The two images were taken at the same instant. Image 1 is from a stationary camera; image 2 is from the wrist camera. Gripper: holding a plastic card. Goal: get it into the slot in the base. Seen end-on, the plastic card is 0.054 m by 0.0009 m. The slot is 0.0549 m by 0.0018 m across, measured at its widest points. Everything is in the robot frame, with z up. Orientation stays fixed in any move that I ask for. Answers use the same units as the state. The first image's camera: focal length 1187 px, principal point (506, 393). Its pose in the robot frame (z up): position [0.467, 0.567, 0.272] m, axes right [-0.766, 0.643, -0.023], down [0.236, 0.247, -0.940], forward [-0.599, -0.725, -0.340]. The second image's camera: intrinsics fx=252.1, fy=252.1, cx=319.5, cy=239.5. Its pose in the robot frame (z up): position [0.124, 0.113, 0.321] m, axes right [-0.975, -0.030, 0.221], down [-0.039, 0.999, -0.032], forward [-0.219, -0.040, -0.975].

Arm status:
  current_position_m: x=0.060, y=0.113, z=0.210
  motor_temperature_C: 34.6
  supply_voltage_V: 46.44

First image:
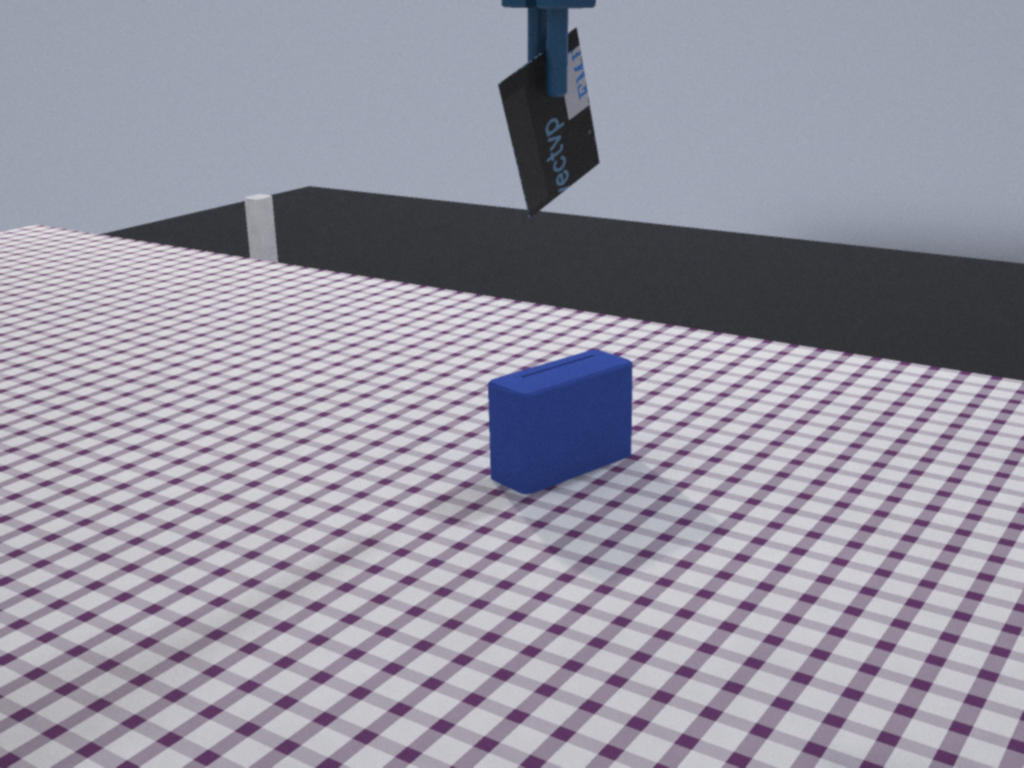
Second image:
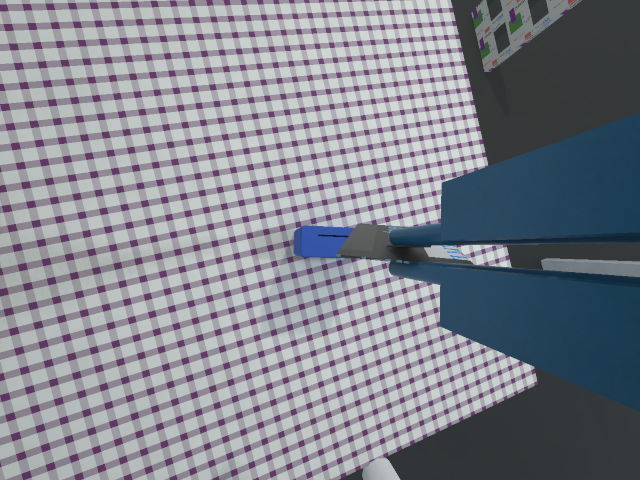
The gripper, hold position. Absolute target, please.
x=0.060, y=0.113, z=0.210
